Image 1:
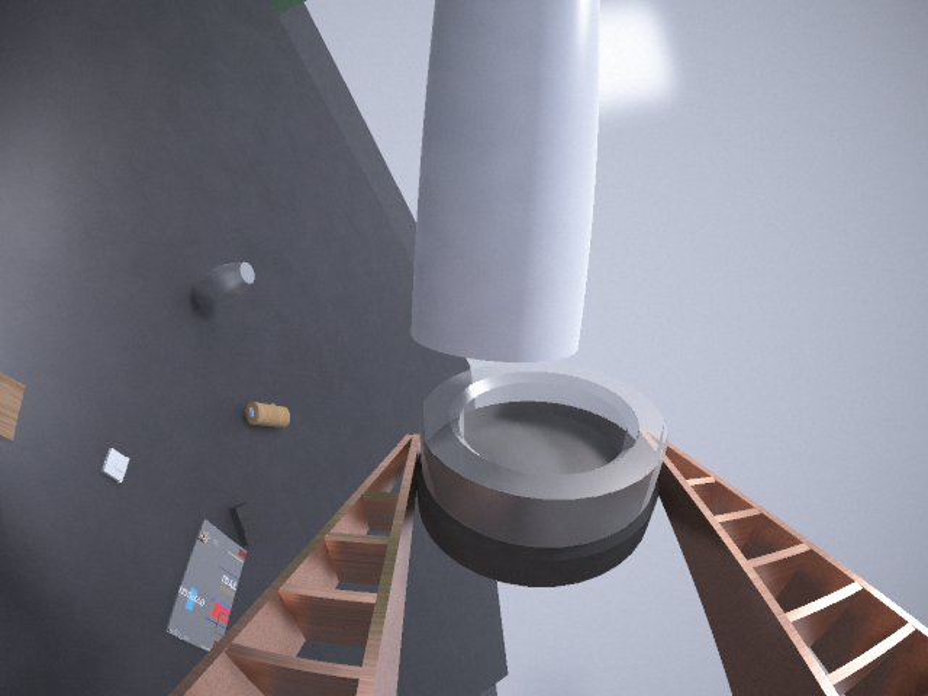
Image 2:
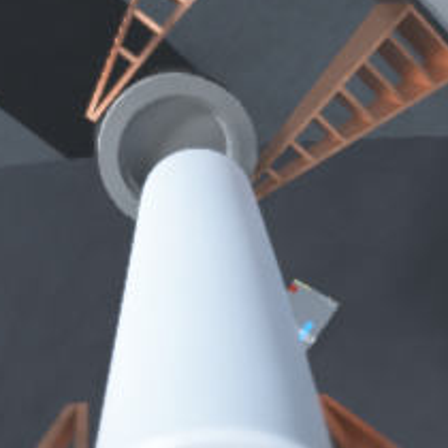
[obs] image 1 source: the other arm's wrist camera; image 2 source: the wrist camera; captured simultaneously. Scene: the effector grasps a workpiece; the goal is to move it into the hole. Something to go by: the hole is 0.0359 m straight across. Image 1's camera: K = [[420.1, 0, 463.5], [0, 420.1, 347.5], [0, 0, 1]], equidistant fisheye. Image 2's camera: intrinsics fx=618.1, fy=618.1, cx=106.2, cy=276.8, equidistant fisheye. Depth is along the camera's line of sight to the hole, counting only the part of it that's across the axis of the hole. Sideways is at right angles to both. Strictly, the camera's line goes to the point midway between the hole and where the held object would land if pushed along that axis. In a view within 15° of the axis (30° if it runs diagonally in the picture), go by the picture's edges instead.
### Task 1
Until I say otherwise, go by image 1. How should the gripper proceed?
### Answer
Tilt the workpiece's back end 3 deg to the left and 8 deg nearer to the camera, pivoting on its leading end. Shift the workpiece 11.4 mm to the right and 5.1 mm nearer to the camera. Then guide it straight in.
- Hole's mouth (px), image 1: (545, 413)
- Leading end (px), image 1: (494, 337)
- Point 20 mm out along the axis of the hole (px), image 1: (553, 322)
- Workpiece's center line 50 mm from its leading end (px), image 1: (512, 94)
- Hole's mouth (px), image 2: (179, 155)
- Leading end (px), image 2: (197, 202)
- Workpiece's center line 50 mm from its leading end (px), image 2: (203, 273)
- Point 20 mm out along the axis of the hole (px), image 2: (188, 169)
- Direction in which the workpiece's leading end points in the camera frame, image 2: [0.11, -0.44, 0.89]
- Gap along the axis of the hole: 14.4 mm
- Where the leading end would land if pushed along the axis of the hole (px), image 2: (190, 190)
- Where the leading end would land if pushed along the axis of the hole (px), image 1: (492, 398)
